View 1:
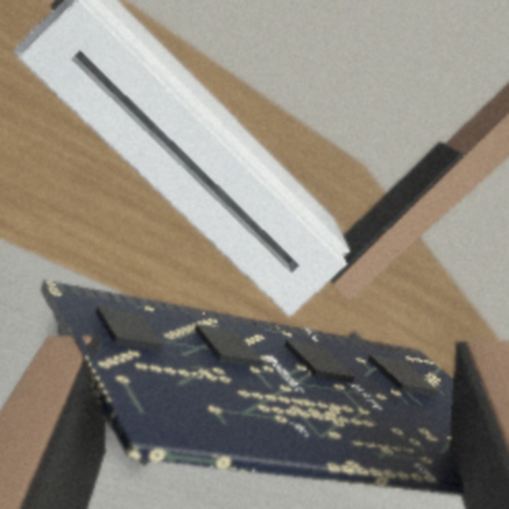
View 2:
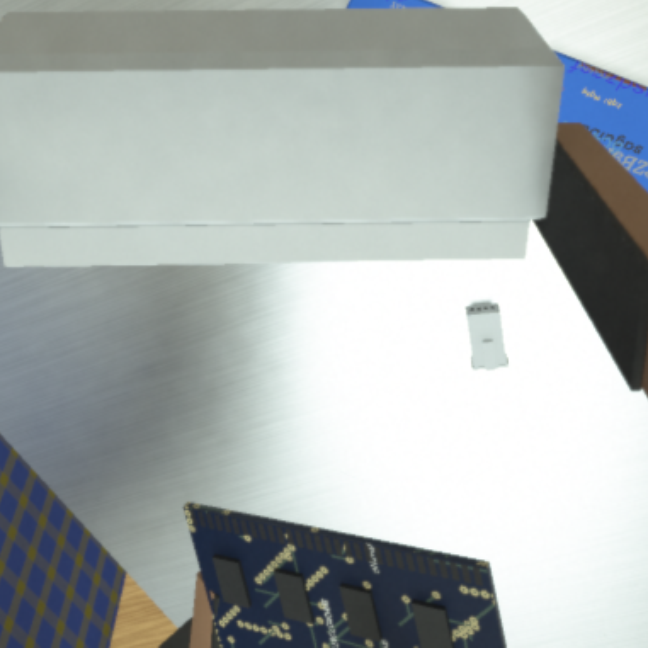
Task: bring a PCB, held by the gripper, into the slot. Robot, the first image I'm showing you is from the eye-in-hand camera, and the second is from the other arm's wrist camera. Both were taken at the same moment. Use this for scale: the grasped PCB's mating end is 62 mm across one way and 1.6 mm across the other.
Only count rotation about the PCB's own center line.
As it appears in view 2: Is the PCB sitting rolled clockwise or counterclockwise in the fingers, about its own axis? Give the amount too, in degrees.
19 degrees counterclockwise
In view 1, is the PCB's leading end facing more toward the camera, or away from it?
Away
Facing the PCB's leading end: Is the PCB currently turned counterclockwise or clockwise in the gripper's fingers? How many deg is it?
19 degrees counterclockwise
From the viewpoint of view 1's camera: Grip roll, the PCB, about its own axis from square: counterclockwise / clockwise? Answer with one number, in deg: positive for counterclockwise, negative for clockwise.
-19
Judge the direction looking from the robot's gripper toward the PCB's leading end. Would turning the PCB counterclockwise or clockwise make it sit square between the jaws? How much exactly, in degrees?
19 degrees counterclockwise
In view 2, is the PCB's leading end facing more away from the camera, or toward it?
Toward
